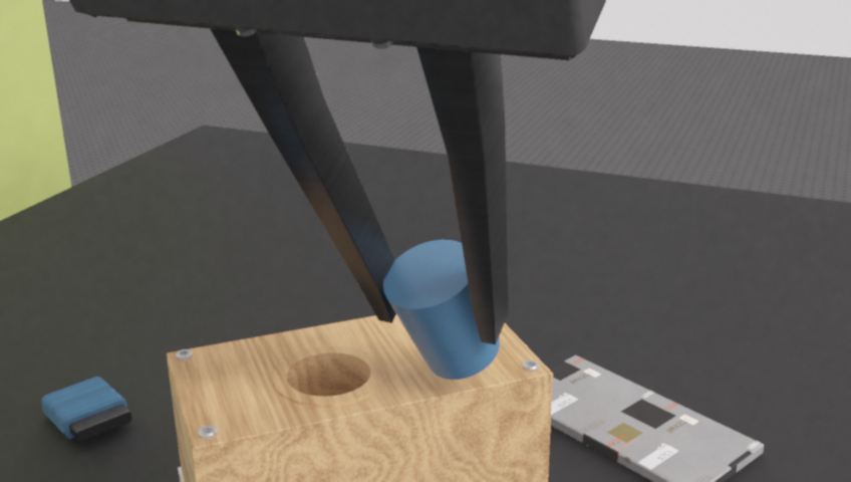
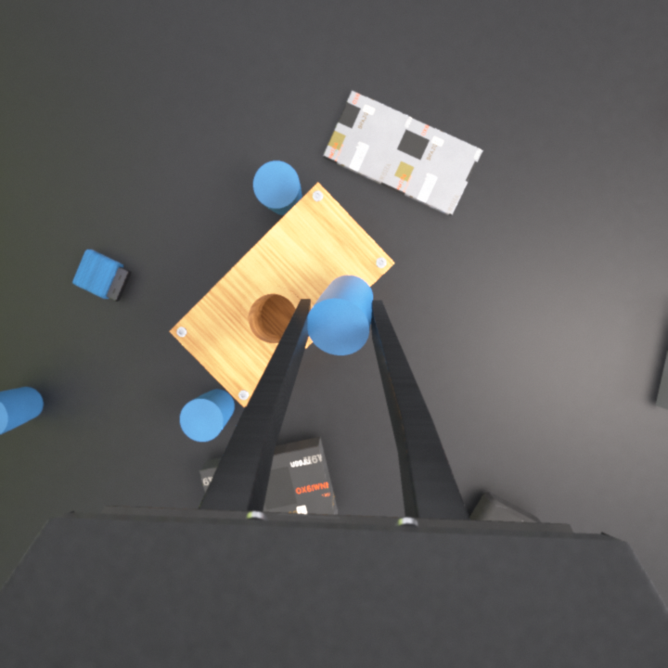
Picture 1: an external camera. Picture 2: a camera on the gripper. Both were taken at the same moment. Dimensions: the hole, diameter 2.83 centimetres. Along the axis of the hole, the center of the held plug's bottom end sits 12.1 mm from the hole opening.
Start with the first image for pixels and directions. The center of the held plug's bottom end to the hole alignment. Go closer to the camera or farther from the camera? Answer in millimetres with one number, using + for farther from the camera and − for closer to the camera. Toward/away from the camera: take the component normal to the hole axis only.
7.7
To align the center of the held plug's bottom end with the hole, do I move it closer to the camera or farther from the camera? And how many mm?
7.7 mm farther
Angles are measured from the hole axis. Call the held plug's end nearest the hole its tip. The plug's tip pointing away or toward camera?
away
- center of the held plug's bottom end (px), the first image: [462, 349]
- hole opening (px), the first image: [328, 373]
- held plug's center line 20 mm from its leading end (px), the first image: [444, 307]
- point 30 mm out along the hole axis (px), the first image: [324, 293]
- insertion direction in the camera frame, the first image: [0.01, 0.92, 0.39]
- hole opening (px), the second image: [272, 318]
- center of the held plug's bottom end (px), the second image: [349, 297]
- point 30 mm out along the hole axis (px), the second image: [262, 322]
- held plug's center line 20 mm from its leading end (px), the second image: [343, 313]
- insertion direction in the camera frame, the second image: [0.04, -0.08, 1.00]
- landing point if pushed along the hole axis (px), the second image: [349, 296]
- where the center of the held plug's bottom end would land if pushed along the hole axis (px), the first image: [462, 381]
